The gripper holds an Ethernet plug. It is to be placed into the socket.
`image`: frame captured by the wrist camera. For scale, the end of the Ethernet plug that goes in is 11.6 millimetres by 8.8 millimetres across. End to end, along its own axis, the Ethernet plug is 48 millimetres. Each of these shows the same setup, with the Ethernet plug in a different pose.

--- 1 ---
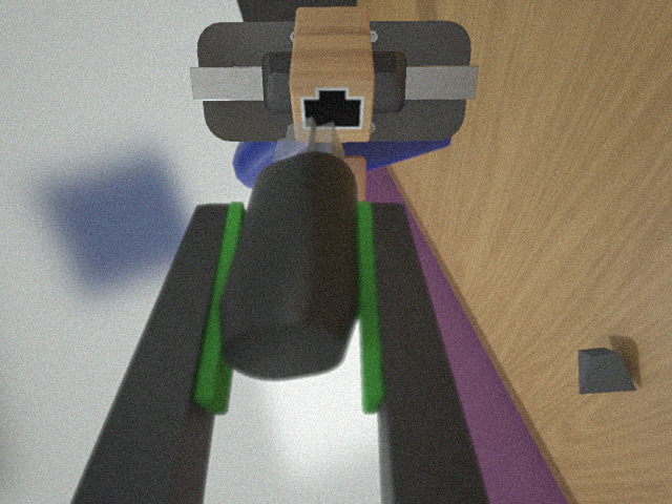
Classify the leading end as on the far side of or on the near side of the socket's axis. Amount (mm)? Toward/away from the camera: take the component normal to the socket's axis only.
near side, 1.9 mm
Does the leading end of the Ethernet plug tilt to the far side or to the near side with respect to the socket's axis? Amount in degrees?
far side, 13°
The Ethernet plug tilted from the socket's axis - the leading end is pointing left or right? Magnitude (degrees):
right, 2°
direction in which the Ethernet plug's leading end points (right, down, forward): [0.02, -0.70, 0.72]

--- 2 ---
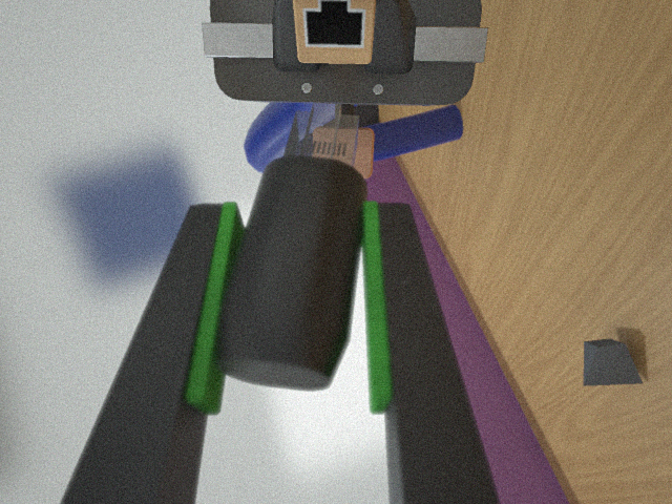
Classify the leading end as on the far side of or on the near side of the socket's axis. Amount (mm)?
far side, 3.1 mm
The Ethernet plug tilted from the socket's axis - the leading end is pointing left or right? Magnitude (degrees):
right, 5°
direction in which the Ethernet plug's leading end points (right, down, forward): [0.13, -0.83, 0.55]

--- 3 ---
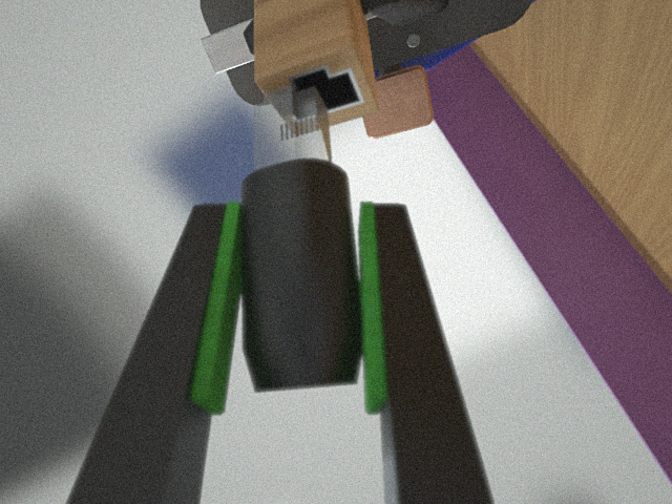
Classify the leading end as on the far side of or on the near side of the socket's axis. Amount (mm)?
far side, 1.6 mm
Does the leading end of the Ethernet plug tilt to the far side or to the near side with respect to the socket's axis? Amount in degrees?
near side, 2°
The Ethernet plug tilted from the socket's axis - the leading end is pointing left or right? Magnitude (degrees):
0°
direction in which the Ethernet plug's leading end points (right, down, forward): [-0.08, -0.95, 0.31]

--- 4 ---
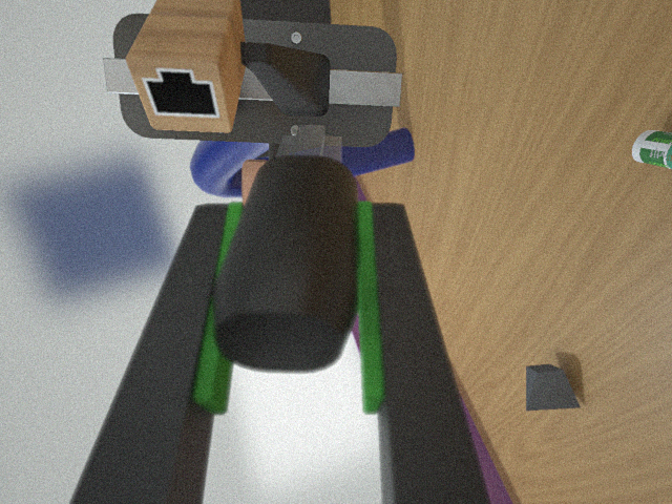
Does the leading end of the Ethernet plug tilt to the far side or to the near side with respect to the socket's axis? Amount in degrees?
far side, 13°
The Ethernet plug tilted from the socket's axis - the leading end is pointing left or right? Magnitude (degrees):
right, 7°
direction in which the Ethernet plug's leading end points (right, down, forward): [0.04, -0.65, 0.76]

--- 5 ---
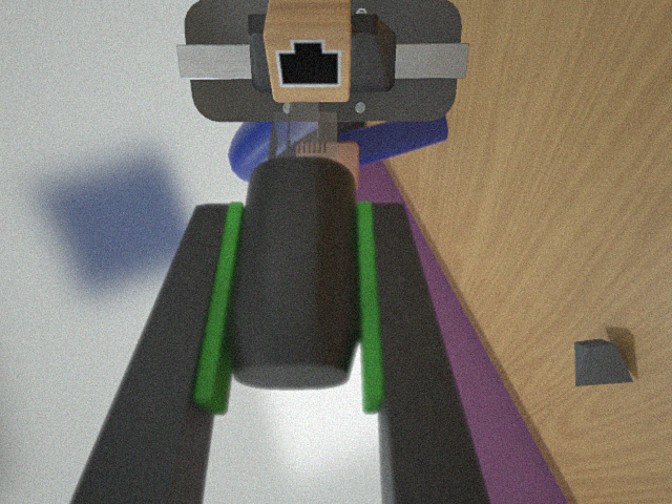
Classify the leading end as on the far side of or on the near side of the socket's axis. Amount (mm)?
0.0 mm
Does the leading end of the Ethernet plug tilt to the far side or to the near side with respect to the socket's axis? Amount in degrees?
0°
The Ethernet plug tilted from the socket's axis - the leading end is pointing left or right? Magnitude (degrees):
0°
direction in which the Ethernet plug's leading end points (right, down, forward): [0.00, -0.84, 0.54]

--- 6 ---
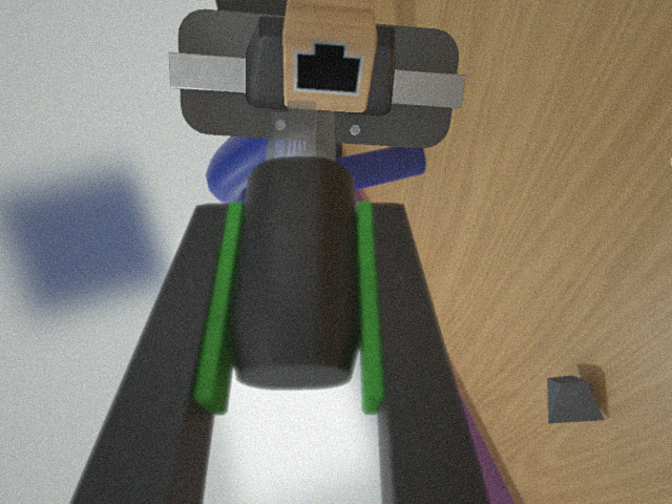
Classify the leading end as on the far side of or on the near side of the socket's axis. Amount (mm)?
far side, 4.0 mm
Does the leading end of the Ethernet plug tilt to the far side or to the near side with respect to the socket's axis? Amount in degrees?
near side, 4°
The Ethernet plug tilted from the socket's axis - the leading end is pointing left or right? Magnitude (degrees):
left, 1°
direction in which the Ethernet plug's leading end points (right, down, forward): [-0.02, -0.84, 0.54]

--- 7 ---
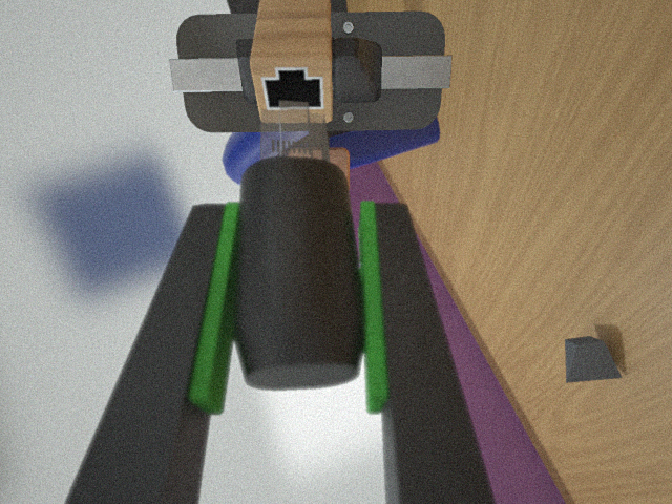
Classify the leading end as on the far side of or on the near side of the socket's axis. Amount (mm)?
near side, 6.8 mm
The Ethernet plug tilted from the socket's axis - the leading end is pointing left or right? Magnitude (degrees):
left, 4°
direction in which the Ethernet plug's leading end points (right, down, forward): [-0.09, -0.84, 0.54]

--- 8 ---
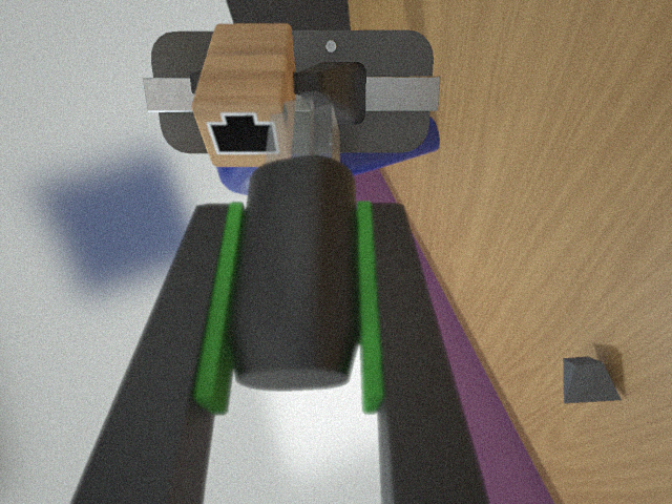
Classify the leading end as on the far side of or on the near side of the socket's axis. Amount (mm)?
near side, 9.5 mm
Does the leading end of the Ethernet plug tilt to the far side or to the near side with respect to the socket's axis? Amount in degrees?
near side, 2°
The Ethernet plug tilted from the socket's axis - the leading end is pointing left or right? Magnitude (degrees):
left, 1°
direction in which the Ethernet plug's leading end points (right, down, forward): [0.00, -0.86, 0.51]
